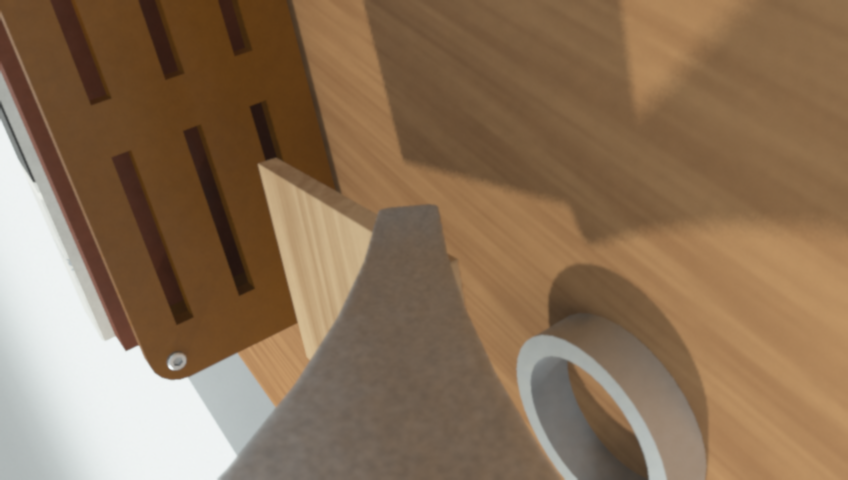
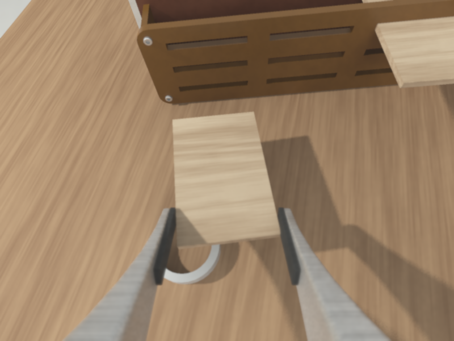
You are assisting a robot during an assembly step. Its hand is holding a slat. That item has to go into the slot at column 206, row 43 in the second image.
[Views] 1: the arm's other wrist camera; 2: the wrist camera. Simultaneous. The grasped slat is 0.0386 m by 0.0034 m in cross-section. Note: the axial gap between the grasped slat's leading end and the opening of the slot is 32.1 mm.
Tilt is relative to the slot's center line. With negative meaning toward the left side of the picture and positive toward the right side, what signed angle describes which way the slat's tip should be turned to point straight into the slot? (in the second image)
+4°

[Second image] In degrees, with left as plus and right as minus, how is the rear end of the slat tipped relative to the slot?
-4°

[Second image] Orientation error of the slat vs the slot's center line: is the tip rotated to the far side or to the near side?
far side

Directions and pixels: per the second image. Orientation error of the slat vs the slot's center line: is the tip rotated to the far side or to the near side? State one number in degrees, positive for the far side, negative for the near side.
3

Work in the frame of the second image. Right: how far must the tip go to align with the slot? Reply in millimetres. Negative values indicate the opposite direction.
-1.9

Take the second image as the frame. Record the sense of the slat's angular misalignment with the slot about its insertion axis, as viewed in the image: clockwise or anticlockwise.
clockwise

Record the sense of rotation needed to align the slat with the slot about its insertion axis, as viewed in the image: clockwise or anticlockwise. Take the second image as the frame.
anticlockwise

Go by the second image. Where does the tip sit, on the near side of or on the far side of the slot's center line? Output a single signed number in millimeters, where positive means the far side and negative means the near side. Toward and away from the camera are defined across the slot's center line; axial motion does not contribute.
15.8

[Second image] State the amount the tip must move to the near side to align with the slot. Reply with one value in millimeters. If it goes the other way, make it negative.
15.8
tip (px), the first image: x=291, y=261
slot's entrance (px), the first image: x=155, y=241
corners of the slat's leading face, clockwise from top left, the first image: x=257, y=163, x=275, y=157, x=322, y=349, x=306, y=356
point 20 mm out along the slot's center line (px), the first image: x=187, y=276
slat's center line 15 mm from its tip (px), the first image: x=324, y=287
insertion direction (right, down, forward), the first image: [-0.55, -0.31, 0.78]
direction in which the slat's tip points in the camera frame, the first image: [-0.49, -0.27, 0.83]
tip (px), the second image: x=213, y=117
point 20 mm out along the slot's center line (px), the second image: x=207, y=74
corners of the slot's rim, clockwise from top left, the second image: x=165, y=43, x=247, y=35, x=247, y=42, x=167, y=50
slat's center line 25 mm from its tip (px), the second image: x=219, y=161
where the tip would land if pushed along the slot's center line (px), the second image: x=211, y=68
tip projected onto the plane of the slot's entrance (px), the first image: x=226, y=209
